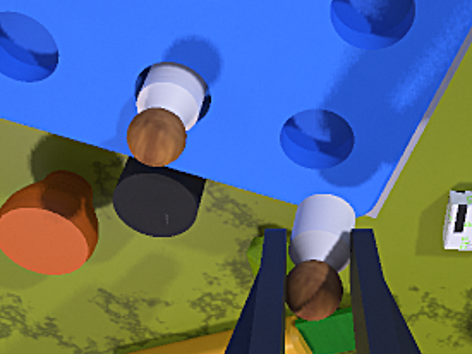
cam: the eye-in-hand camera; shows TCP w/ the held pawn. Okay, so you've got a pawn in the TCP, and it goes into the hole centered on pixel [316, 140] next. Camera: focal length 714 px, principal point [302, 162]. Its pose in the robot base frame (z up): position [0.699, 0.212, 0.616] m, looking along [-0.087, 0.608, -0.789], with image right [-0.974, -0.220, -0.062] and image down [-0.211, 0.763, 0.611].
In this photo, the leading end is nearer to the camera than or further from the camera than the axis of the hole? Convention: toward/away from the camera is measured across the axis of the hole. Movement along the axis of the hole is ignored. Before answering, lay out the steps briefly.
Leading end at [326, 215], hole at [316, 140]
Gap along the axis ≈ 11.6 mm
Pushed straight in, it lands at [327, 183]
Its miss has a component of 42.1 px further from the camera
Scale that way ≈ 3.36 px/mm
Offset = 42.1 / 3.36 = 12.5 mm
Answer: Further
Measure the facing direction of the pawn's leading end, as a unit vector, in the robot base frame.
[-0.08, -0.01, -1.00]
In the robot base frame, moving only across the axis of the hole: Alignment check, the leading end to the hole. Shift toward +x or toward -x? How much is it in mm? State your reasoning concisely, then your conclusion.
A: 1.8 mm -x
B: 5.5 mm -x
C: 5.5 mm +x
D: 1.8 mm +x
Move to the right ≈ -3.2 mm, along [-0.98, -0.19, 0.00]
Move further from the camera ≈ -12.5 mm, along [-0.19, 0.98, 0.00]
x: -3.2 × -0.98 + -12.5 × -0.19 = 5.5 mm
Answer: C
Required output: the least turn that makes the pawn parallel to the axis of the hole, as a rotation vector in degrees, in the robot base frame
[1, -4, 0]
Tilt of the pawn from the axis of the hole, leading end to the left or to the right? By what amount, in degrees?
Right, 4 degrees
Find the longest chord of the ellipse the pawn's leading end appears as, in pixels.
55 px
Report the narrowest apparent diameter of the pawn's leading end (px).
41 px
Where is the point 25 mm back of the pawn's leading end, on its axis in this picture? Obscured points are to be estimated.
[311, 297]
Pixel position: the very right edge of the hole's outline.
[354, 142]
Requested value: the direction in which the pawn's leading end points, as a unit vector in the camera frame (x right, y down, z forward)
[0.14, -0.60, 0.79]
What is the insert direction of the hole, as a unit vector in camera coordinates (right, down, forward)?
[0.06, -0.61, 0.79]
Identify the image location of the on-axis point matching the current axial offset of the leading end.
[314, 171]
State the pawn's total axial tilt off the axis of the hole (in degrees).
4 degrees
